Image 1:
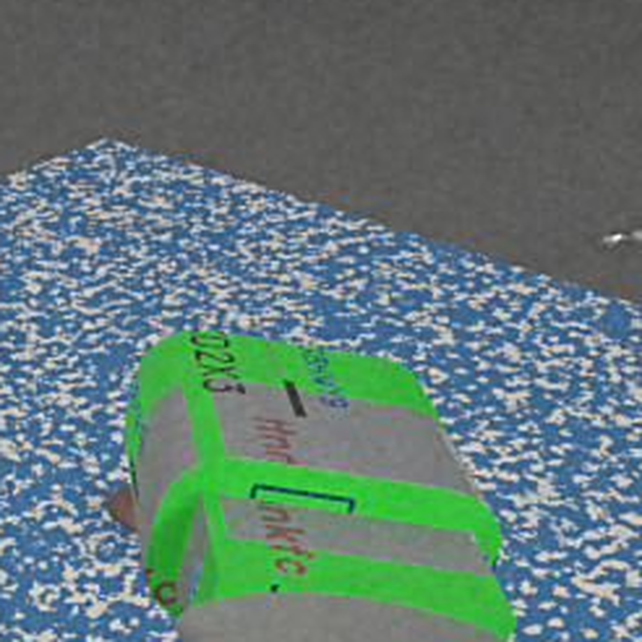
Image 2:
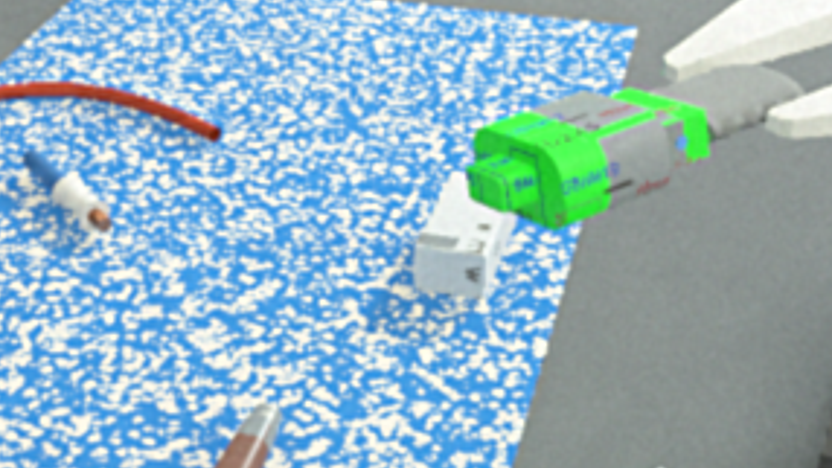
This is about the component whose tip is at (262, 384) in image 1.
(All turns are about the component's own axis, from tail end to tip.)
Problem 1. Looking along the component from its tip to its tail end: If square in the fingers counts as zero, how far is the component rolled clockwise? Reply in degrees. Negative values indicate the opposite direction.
-10
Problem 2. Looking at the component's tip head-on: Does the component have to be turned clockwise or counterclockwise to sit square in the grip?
Clockwise
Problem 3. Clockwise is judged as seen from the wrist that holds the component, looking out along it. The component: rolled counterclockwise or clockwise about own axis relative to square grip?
Clockwise
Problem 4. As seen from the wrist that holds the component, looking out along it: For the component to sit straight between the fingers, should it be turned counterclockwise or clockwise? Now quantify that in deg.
Counterclockwise, 10°
